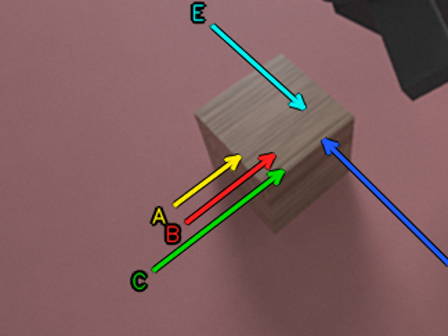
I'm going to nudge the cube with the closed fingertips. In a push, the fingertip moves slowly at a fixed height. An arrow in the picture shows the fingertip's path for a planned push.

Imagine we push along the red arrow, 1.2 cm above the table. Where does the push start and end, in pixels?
From [187, 222] to [272, 155]

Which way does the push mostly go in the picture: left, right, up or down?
right

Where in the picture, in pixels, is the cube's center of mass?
[277, 143]

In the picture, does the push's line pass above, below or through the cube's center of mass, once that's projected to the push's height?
Through it

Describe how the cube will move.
It slides along with almost no turn.
